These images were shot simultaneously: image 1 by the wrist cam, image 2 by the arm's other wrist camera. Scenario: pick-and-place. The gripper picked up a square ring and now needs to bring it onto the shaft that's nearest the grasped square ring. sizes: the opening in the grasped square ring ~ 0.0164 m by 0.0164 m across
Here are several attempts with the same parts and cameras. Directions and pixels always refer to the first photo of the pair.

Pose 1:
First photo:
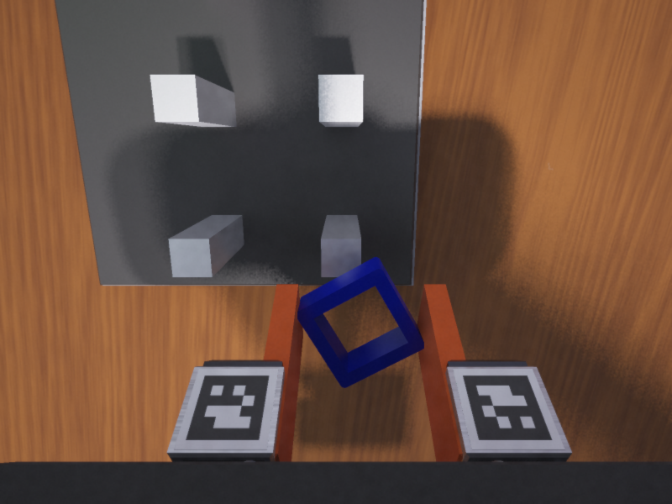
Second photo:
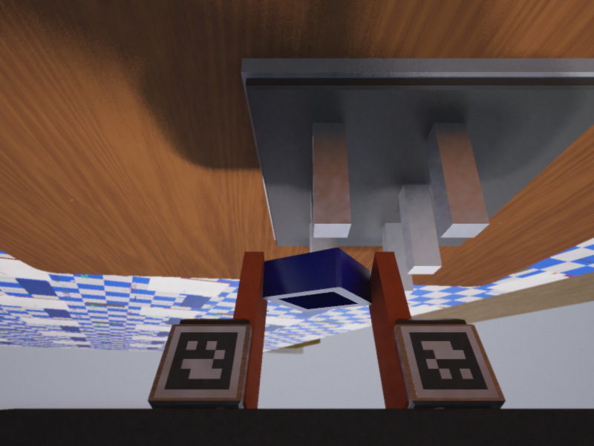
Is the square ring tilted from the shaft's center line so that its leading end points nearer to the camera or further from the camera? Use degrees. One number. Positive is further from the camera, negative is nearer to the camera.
0

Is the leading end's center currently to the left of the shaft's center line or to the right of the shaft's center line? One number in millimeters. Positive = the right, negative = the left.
4.4

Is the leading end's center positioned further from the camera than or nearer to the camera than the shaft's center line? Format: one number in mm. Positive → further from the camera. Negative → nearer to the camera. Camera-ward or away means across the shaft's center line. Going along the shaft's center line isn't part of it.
10.7

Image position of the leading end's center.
(359, 313)

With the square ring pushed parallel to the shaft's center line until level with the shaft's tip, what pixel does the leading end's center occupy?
(357, 292)

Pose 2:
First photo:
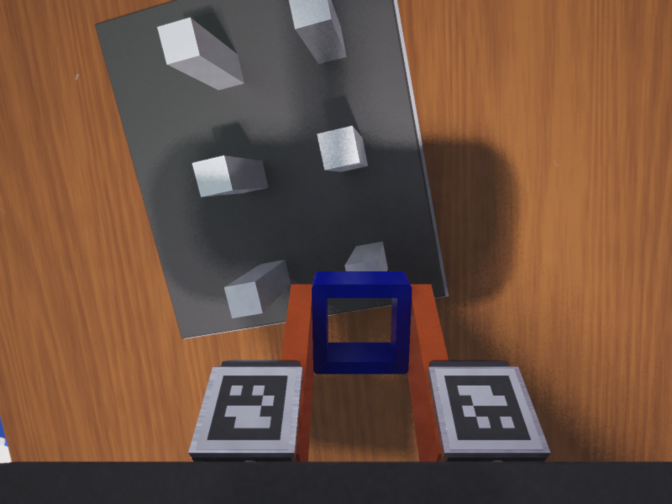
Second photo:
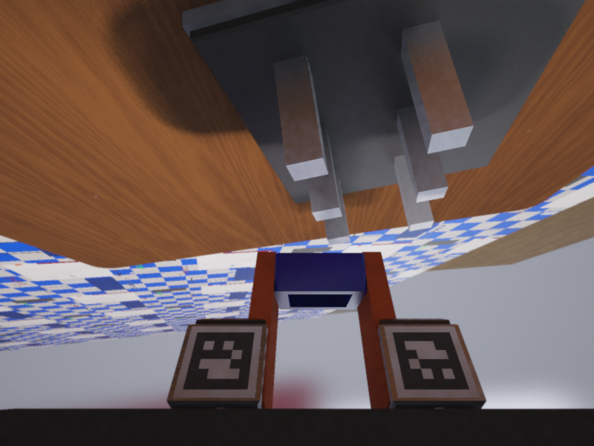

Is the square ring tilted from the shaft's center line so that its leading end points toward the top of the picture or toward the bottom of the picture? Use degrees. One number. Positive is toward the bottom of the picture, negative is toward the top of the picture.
-5

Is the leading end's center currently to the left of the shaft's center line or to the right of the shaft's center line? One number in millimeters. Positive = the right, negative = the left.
1.0

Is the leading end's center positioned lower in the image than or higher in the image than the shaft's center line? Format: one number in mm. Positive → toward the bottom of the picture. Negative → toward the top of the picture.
1.4

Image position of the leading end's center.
(359, 313)

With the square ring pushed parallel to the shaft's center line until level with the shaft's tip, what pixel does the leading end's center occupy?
(367, 283)
